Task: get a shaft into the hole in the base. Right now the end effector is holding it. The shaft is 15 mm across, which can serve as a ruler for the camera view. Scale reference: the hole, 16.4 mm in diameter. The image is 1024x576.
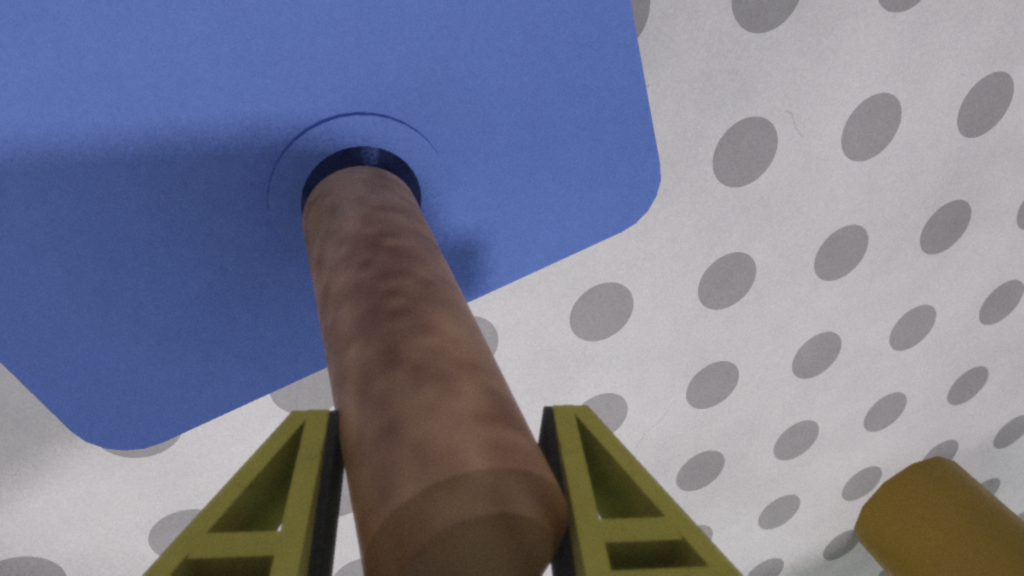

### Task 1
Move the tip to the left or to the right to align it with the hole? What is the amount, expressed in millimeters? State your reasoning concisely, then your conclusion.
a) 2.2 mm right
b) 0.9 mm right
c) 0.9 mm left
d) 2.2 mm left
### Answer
Tip at [359, 213], hole at [362, 203]
Gap along the axis ≈ 3.2 mm
Pushed straight in, it lands at [356, 203]
Its miss has a component of 6.5 px to the left
Scale that way ≈ 7.41 px/mm
Offset = 6.5 / 7.41 = 0.9 mm
=> b

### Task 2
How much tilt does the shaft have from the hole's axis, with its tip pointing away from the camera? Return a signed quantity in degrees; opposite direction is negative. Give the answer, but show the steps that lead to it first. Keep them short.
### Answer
If it were straight, the shaft would be seen about 26° from end-on
It's seen about 26° from end-on
Its rear end leans 26 - 26 = 0°
=> 0

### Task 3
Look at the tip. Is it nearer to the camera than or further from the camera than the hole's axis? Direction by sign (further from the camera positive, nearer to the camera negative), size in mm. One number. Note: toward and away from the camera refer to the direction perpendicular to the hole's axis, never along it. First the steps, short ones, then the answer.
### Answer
Tip at [359, 213], hole at [362, 203]
Gap along the axis ≈ 3.2 mm
Pushed straight in, it lands at [356, 203]
Its miss has a component of 1.8 px nearer to the camera
Scale that way ≈ 6.7 px/mm
Offset = 1.8 / 6.7 = 0.3 mm
=> -0.3

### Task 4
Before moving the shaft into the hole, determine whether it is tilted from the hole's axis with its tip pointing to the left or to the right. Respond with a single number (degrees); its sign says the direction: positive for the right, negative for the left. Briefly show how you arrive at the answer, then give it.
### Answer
Tip at [359, 213]
50 mm back along its center line: [452, 491]
If it were straight, that would be at [458, 490]
The difference has a component of 6.5 px to the left
At about 13.27 px/mm, that's 6.5 / 13.27 = 0.5 mm
Its rear end leans asin(0.5 / 50) = 1° that way, so its tip points to the right
=> 1
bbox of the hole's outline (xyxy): [301, 146, 421, 255]
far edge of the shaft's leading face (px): [372, 247]
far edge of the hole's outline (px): [380, 252]
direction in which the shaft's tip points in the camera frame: [-0.31, -0.51, 0.80]
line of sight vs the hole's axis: 26°
